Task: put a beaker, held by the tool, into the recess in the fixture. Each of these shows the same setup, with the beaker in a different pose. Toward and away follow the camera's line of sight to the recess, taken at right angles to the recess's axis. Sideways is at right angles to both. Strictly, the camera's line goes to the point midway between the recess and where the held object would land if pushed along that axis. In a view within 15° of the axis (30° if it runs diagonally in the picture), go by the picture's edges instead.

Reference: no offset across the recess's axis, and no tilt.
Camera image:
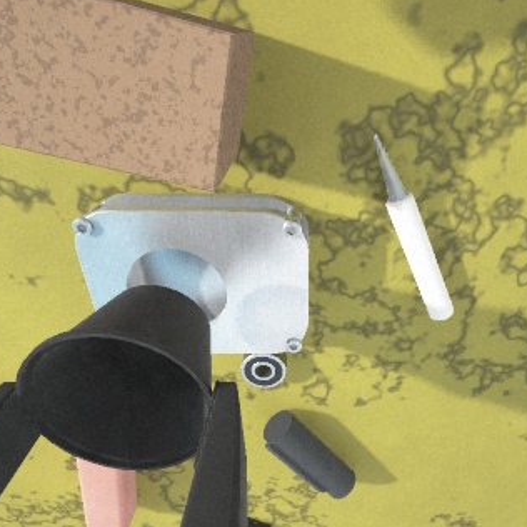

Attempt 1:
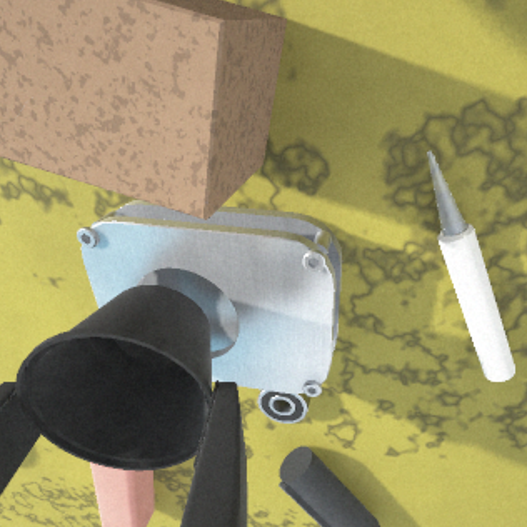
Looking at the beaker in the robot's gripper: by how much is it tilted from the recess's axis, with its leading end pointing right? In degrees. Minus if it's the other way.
-8
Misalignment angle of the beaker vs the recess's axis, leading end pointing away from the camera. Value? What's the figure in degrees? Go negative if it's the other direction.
8

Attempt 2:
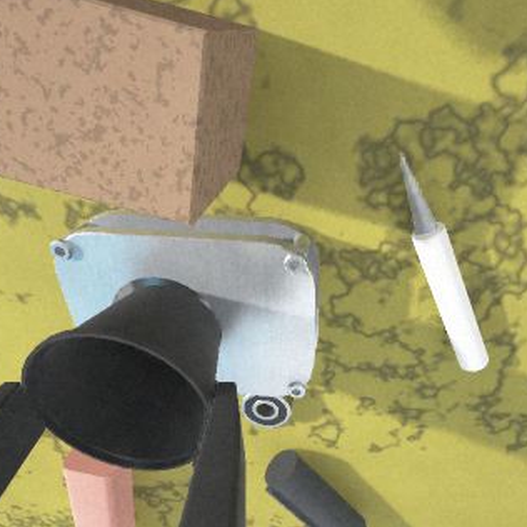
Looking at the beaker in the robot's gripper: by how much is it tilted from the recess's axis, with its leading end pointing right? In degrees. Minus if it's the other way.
0
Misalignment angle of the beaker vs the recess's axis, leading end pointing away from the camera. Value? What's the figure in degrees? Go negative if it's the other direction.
0

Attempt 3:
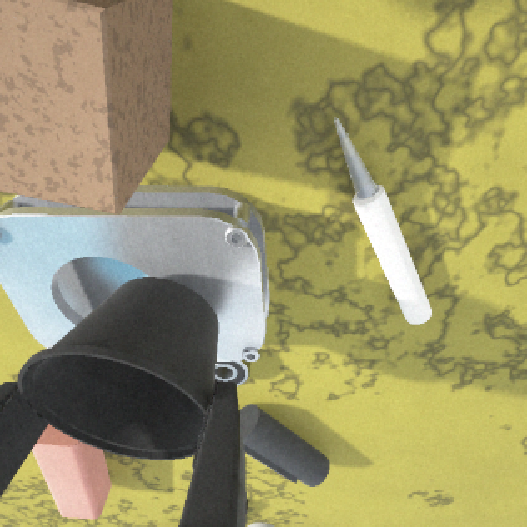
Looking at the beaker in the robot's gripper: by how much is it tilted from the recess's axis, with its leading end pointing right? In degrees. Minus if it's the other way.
4
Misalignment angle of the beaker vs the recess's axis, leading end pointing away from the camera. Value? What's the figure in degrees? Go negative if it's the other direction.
-5

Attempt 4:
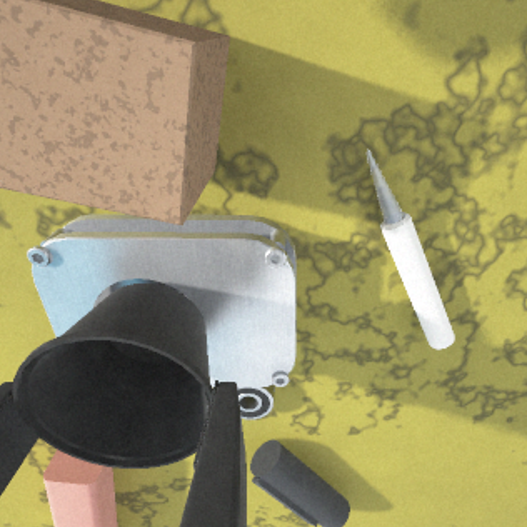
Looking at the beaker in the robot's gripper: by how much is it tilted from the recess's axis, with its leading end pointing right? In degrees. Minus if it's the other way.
-2
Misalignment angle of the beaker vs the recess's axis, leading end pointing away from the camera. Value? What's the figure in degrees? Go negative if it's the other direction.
0

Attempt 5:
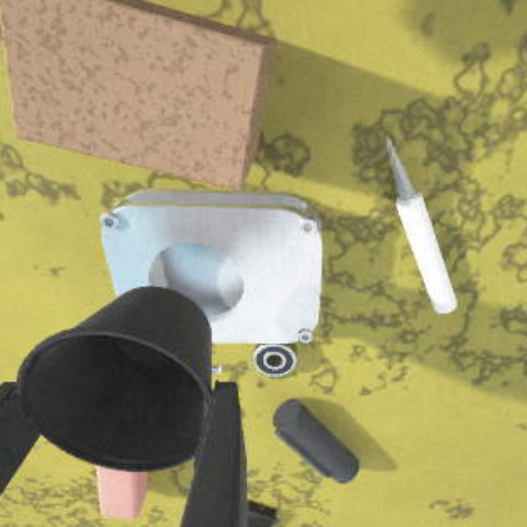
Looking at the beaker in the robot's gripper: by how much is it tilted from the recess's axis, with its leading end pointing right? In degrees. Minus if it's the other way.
1
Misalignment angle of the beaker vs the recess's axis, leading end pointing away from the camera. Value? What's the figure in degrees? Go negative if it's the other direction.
2

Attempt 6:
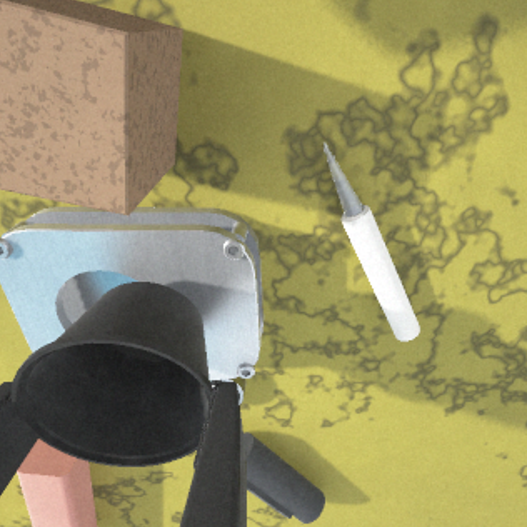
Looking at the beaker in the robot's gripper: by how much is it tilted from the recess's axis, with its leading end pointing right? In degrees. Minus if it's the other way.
-5
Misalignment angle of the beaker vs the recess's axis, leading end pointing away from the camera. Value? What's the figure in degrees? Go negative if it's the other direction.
-1

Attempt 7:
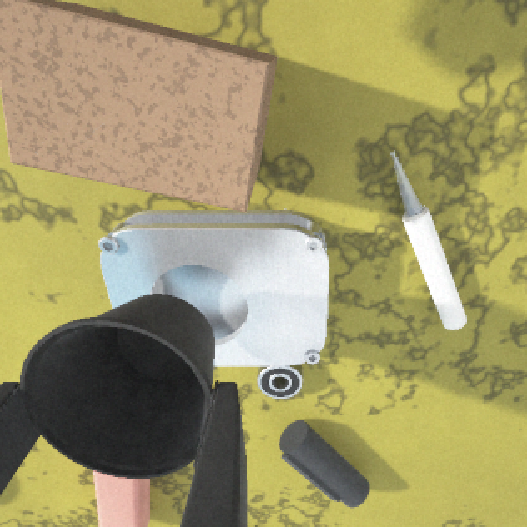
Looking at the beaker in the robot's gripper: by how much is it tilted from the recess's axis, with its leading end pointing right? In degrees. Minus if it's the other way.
6
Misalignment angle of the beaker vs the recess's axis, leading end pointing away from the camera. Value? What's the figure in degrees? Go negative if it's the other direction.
6
